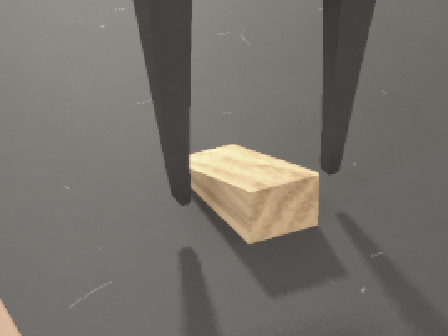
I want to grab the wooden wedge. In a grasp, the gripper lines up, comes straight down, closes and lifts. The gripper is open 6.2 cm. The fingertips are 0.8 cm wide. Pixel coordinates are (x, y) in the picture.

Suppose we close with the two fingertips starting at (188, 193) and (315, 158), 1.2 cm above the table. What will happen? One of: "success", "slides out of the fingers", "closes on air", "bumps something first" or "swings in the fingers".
success
